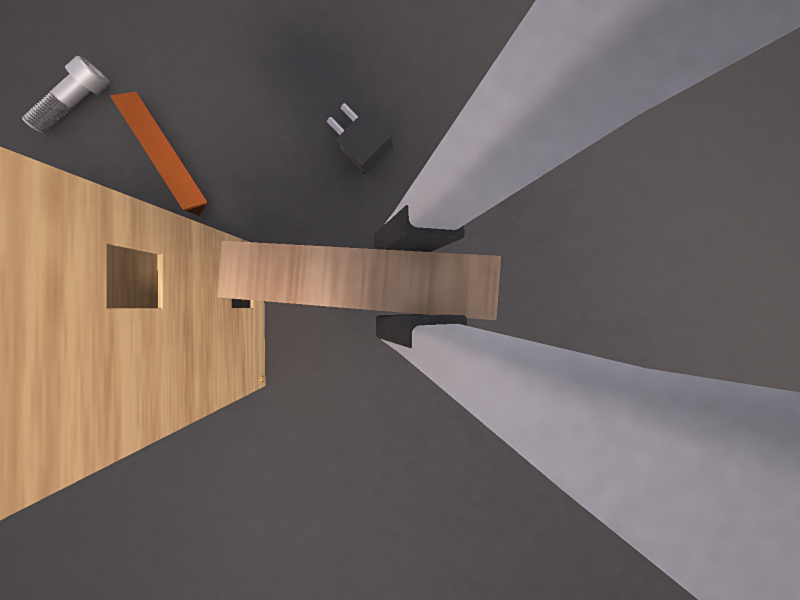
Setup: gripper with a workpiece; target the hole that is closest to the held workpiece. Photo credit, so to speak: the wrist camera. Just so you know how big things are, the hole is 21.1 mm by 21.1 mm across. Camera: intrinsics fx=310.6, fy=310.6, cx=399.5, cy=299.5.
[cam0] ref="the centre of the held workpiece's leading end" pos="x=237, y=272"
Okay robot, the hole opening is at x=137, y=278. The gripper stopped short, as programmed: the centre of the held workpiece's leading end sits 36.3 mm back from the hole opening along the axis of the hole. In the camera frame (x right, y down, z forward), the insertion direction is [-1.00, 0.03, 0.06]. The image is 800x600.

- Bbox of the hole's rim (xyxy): [107, 243, 161, 308]
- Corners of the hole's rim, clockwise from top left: x=107, y=243, x=161, y=254, x=161, y=308, x=107, y=308
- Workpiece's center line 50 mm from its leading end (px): x=375, y=281
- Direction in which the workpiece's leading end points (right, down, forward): [-0.99, -0.08, 0.14]
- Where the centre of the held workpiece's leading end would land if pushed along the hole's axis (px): x=141, y=275
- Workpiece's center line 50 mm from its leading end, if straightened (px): x=377, y=267
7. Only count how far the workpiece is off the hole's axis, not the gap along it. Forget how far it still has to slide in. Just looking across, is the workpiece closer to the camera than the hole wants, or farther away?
farther away
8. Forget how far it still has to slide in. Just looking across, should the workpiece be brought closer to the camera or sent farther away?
closer
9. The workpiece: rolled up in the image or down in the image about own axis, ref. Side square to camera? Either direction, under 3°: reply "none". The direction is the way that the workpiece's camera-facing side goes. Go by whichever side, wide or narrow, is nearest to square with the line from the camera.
Up
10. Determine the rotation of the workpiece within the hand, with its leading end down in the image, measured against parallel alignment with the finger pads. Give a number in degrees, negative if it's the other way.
-6
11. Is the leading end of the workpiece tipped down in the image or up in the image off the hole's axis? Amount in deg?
Up, 5°
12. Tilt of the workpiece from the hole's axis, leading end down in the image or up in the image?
Up
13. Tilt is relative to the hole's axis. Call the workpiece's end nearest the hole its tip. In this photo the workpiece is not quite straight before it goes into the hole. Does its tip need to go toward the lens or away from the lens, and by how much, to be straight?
Toward the lens, 5°
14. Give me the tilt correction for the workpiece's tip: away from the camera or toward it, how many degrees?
Toward the camera, 5°
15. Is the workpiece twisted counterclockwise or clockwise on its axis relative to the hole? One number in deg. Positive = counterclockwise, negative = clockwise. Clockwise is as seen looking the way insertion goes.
0
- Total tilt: 7°
